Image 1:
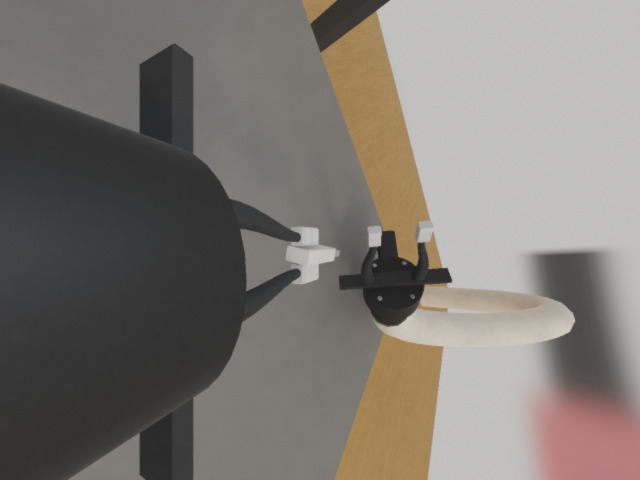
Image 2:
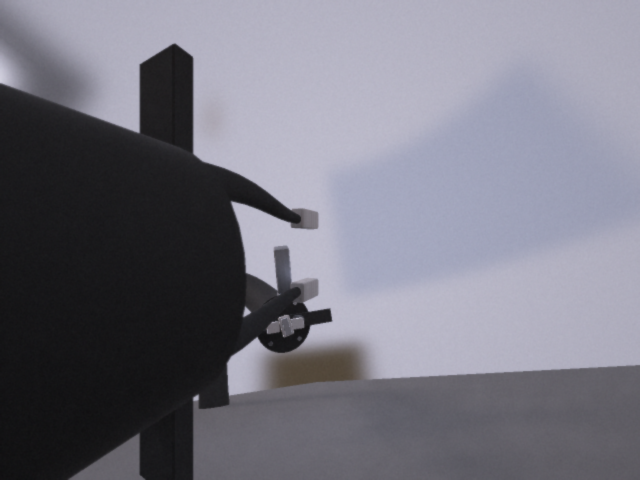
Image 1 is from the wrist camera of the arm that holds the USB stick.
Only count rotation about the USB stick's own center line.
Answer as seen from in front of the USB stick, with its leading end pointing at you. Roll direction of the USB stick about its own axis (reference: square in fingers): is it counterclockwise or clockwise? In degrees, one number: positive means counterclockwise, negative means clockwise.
11
